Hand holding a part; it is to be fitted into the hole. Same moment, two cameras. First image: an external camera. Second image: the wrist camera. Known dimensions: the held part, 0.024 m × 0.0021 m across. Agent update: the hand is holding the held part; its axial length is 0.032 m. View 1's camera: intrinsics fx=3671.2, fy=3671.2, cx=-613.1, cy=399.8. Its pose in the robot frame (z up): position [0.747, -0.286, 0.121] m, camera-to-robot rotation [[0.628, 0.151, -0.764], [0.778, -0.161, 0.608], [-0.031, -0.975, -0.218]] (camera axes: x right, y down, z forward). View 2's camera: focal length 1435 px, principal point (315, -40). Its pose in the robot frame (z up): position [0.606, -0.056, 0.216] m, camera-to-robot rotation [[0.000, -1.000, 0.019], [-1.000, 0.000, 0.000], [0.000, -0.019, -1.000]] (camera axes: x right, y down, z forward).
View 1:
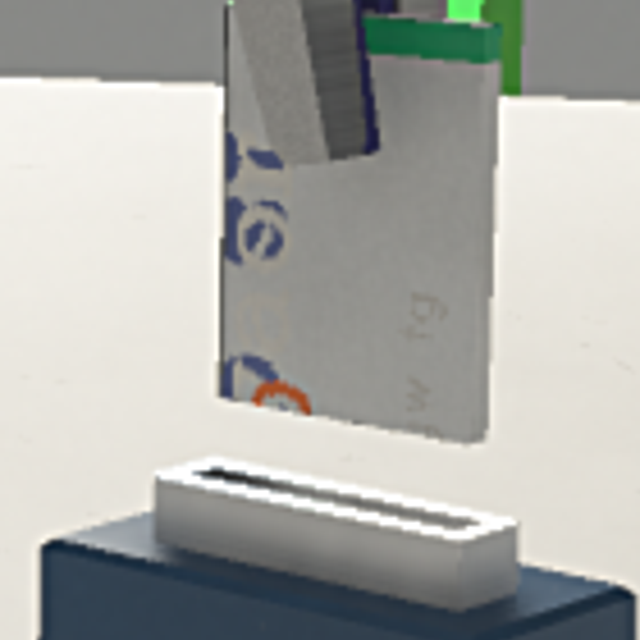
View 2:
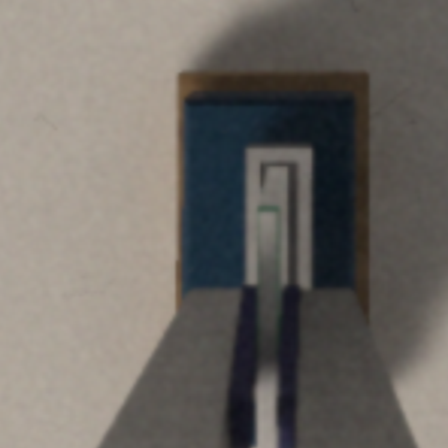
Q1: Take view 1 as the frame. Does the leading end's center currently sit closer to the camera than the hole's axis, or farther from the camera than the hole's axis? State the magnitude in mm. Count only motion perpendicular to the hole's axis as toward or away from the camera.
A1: Closer, 0.9 mm
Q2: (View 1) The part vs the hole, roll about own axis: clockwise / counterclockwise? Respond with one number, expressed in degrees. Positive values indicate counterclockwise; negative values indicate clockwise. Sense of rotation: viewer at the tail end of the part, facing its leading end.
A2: 0.0
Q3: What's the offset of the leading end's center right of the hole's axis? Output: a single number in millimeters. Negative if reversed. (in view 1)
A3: 1.1
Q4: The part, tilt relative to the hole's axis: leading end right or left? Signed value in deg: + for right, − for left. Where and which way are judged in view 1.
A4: 0.0
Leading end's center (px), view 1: (348, 420)
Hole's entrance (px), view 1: (331, 497)
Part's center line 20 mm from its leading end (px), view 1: (355, 167)
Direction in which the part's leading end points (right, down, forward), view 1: [0.03, 0.98, 0.22]
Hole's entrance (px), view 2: (278, 274)
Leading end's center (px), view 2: (277, 273)
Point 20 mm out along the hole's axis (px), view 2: (273, 313)
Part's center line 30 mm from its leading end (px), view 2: (268, 338)
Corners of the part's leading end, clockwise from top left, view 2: (268, 166), (286, 166), (286, 380), (268, 380)
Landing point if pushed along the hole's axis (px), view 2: (279, 262)
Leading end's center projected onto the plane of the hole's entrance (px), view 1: (346, 500)
